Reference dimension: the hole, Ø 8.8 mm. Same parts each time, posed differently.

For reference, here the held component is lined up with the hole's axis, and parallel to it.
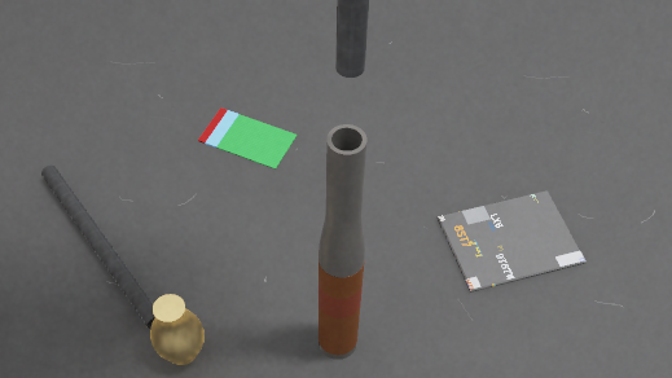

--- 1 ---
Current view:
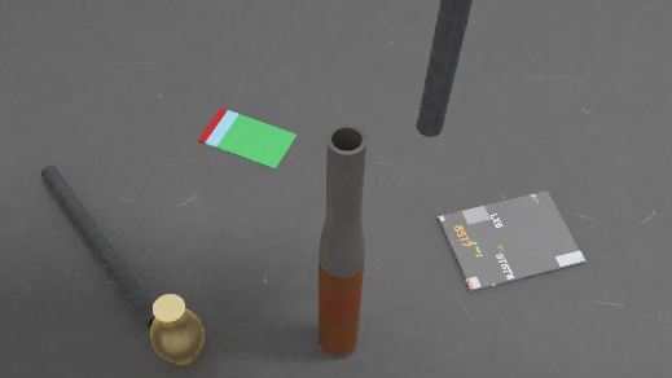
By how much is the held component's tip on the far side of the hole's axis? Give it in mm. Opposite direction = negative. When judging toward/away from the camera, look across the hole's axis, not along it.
7
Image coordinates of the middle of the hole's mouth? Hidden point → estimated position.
(346, 139)
